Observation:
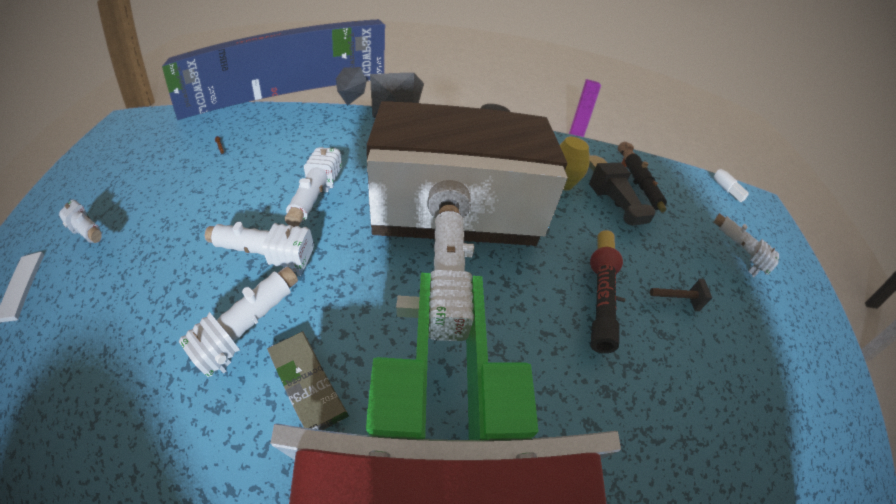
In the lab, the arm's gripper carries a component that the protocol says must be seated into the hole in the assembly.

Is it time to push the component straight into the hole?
Yes. It's lined up and straight, so push it straight in.
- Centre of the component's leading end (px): [449, 211]
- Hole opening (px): [449, 207]
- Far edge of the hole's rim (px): [449, 214]
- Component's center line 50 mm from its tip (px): [449, 322]
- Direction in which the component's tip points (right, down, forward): [0.00, -0.75, 0.67]
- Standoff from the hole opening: 2.8 mm
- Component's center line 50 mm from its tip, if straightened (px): [449, 322]
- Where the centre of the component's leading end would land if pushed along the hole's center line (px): [449, 207]
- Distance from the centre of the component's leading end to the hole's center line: 0.0 mm
